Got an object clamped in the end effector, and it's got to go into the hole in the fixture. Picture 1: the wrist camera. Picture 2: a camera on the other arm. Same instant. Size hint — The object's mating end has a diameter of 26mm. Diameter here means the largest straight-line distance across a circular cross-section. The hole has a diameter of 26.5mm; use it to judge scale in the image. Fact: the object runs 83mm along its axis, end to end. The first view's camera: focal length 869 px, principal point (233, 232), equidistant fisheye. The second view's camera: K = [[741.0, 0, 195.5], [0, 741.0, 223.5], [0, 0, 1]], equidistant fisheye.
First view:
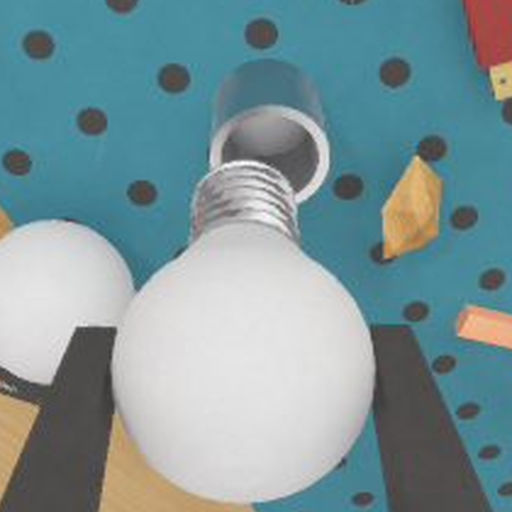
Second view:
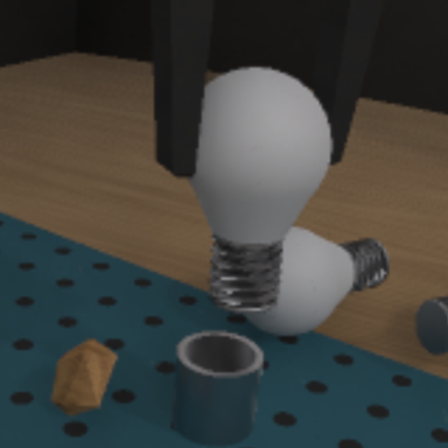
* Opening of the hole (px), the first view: (269, 159)
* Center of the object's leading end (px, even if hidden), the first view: (244, 200)
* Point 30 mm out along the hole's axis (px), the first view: (273, 221)
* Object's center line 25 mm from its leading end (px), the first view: (243, 266)
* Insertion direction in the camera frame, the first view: [0.01, -0.56, 0.83]
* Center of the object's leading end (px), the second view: (243, 300)
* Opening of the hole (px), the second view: (220, 353)
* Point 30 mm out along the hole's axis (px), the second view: (228, 280)
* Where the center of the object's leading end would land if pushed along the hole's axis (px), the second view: (236, 350)
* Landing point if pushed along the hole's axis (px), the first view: (243, 158)
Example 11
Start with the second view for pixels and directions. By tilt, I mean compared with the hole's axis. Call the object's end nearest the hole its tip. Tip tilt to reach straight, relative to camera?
3° away from the camera.
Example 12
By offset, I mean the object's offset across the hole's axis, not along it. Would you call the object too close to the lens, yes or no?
No
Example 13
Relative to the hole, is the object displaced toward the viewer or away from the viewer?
Away from the viewer
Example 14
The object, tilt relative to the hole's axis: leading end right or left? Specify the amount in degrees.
2° right
